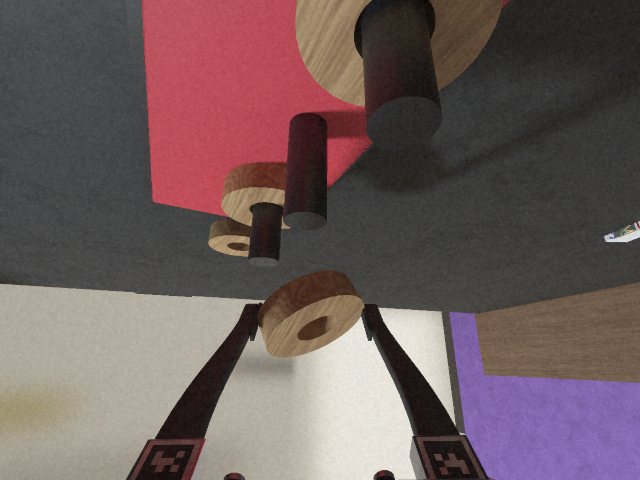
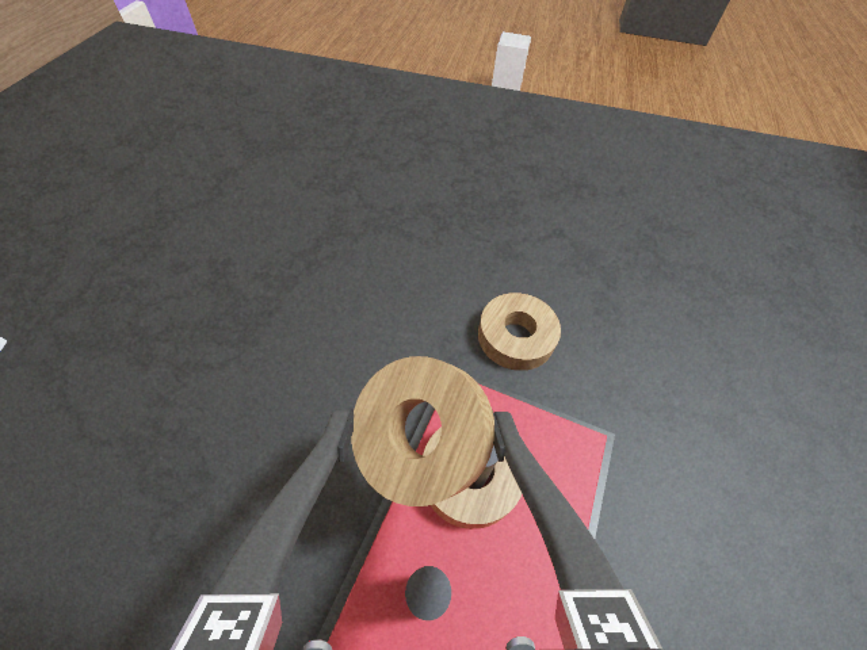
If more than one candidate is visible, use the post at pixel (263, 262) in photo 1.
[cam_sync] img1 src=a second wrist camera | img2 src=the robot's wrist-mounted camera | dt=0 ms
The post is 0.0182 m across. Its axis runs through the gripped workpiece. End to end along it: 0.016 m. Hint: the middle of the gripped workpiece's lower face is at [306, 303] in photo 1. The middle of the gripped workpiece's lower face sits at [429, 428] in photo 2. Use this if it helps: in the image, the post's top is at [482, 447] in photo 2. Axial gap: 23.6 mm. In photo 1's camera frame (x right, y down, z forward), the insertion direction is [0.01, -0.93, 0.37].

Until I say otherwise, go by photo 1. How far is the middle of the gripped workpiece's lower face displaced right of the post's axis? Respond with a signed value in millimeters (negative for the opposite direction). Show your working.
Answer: Leading end at [306, 303], post at [263, 262]
Gap along the axis ≈ 23.6 mm
Pushed straight on, it lands at [307, 263]
Its miss has a component of 43.9 px right
Scale that way ≈ 1.71 px/mm
Offset = 43.9 / 1.71 = 25.7 mm
So: 25.7
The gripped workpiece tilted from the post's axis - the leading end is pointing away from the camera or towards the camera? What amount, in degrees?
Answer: Away, 22°
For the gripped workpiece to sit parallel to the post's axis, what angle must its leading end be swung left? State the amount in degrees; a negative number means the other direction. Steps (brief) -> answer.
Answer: Leading end at [306, 303]
10 mm back along its center line: [312, 318]
If it were straight, that would be at [305, 321]
The difference has a component of 6.8 px right
At about 1.82 px/mm, that's 6.8 / 1.82 = 3.7 mm
Its back end leans asin(3.7 / 10) = 22° that way, so its leading end points left
So: -22
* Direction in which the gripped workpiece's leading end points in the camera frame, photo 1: [-0.41, -0.69, 0.60]
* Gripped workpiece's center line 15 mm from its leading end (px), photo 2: [415, 428]
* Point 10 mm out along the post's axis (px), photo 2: [485, 440]
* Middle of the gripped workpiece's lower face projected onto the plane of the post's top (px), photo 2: [427, 446]
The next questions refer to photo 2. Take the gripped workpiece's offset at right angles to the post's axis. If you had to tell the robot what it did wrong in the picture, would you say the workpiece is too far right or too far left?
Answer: I'd say it's too far left.
